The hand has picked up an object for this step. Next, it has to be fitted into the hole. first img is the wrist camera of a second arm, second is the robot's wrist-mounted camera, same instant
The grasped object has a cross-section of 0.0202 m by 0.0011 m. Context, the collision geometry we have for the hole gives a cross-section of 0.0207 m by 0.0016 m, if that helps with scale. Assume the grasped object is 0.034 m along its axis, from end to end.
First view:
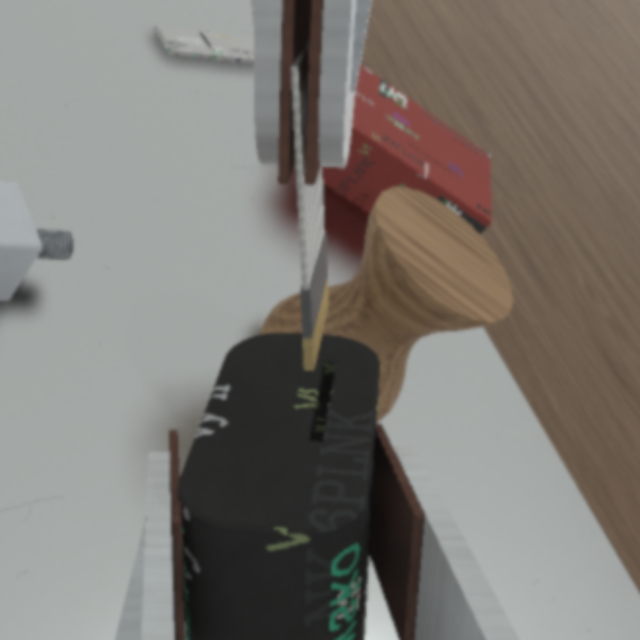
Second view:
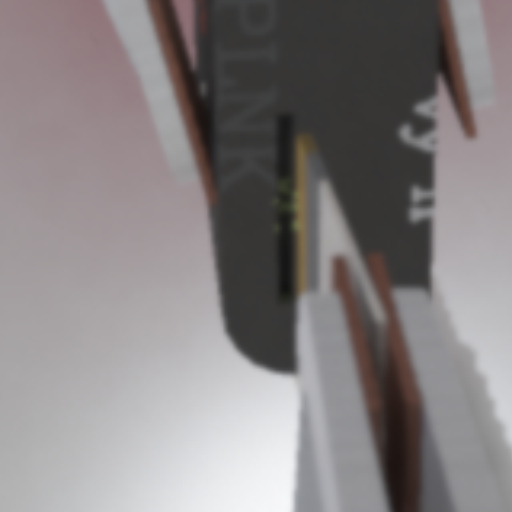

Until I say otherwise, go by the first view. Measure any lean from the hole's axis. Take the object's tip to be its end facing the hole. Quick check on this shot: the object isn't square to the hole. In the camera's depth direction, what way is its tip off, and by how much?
Toward the camera, 3°

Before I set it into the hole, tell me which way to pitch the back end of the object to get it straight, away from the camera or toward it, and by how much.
Toward the camera by 3°

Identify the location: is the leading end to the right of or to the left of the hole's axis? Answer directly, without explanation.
left

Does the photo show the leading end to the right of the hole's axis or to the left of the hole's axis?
left

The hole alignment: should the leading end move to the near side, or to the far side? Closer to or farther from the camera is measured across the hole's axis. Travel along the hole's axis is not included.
far side

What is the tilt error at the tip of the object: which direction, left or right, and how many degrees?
Right, 3°

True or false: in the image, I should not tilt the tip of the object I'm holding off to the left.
False
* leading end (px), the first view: [317, 335]
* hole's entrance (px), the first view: [323, 398]
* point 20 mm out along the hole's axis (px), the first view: [326, 256]
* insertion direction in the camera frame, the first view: [0.07, 0.87, 0.49]
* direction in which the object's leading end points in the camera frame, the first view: [0.12, 0.89, 0.43]
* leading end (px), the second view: [304, 232]
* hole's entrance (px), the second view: [286, 211]
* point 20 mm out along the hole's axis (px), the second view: [307, 301]
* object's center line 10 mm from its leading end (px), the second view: [323, 283]
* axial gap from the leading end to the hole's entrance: 10.5 mm
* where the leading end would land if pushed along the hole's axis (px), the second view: [293, 188]
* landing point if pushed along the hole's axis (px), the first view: [315, 407]

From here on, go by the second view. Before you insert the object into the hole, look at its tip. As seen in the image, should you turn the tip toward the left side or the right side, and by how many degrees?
The right side, 3 degrees

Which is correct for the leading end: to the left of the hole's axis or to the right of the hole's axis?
right

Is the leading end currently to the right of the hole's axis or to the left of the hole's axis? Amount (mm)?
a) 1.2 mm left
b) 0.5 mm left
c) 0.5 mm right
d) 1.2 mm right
d
